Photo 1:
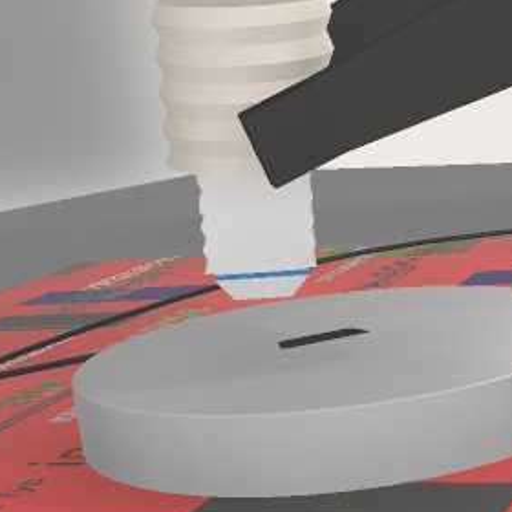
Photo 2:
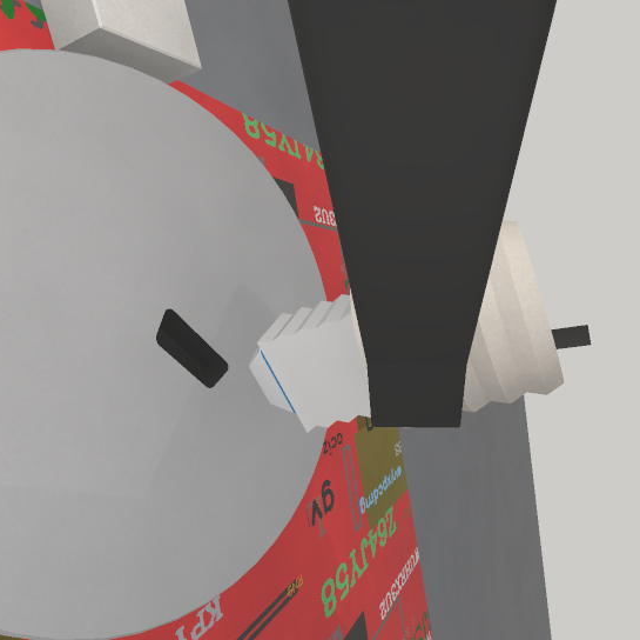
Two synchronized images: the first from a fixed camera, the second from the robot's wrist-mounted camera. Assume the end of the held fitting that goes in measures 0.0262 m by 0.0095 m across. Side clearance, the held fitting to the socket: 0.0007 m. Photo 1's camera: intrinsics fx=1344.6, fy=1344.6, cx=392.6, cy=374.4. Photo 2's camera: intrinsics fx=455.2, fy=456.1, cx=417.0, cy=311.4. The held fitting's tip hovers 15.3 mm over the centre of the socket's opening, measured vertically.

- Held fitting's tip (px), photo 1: [263, 294]
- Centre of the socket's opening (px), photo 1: [320, 337]
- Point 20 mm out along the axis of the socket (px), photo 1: [312, 270]
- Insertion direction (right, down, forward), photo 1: [0.11, 0.96, 0.24]
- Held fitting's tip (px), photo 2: [264, 380]
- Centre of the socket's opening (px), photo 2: [193, 352]
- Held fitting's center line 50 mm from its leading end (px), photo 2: [421, 335]
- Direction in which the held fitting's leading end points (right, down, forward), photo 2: [-0.94, 0.28, 0.22]
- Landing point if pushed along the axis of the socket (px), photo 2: [224, 385]
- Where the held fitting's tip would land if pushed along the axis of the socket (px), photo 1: [270, 346]
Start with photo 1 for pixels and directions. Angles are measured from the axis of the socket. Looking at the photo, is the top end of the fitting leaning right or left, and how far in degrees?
Right, 3°
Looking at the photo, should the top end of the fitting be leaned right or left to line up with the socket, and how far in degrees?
Left, 3°
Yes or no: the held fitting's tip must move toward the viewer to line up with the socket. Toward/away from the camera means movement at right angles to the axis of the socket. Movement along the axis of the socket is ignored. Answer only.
No
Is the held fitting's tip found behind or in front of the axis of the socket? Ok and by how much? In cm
In front, 0.39 cm
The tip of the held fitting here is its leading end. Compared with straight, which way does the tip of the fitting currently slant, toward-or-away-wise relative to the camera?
Away from the camera
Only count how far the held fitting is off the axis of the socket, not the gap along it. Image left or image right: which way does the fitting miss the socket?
Image left
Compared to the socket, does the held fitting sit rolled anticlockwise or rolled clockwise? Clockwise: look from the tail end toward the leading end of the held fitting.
Clockwise
